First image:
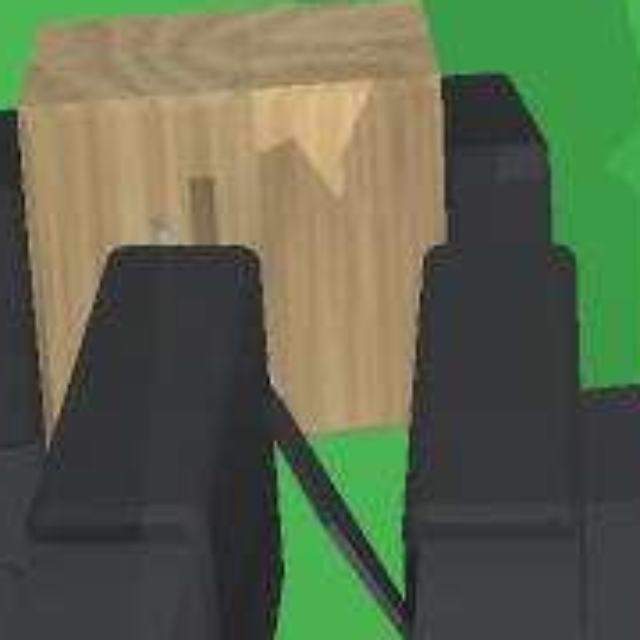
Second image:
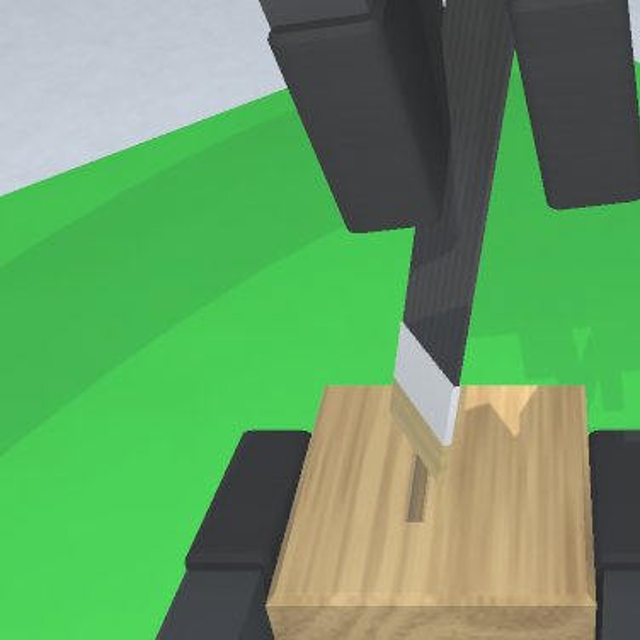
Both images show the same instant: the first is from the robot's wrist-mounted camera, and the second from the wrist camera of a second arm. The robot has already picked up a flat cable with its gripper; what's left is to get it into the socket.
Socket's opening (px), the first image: [207, 263]
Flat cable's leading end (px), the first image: [202, 286]
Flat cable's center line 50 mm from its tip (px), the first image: [388, 603]
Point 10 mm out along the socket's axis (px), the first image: [205, 340]
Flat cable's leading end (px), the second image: [415, 445]
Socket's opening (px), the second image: [421, 467]
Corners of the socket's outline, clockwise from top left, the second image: [420, 421], [434, 421], [421, 519], [406, 519]
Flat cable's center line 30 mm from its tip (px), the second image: [461, 138]
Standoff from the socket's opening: 3.1 mm
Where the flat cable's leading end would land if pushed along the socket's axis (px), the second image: [418, 467]
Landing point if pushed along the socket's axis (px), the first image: [203, 263]

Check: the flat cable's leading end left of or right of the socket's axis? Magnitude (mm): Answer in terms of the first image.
Left, 0.3 mm

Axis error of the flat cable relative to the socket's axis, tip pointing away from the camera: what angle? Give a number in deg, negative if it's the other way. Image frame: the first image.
13

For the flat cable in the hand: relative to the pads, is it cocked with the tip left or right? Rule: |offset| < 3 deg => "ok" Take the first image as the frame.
Left

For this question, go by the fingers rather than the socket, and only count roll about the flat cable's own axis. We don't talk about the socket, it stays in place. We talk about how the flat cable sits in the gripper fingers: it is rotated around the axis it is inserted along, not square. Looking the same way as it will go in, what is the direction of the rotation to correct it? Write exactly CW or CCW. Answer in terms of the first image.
CW

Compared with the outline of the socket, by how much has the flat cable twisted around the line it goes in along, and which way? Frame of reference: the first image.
Anticlockwise, 29°.

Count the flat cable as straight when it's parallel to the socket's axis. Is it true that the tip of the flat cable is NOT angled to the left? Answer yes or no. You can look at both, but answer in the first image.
no

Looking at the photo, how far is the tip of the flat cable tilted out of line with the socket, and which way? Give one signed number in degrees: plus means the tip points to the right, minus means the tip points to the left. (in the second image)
-12°

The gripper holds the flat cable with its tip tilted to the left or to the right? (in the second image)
The tip is tilted to the left.
